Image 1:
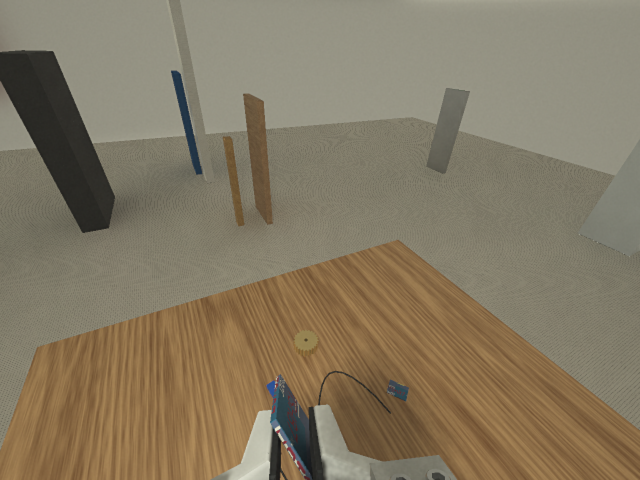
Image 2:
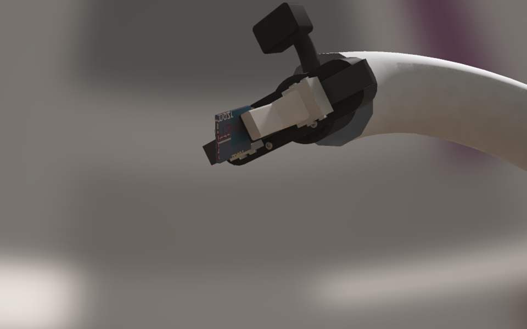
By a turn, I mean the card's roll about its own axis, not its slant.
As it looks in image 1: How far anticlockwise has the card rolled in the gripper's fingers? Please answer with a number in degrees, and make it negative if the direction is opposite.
+30
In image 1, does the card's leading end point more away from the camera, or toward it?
away
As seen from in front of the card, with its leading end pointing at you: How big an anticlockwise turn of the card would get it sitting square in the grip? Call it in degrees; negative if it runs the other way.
+30
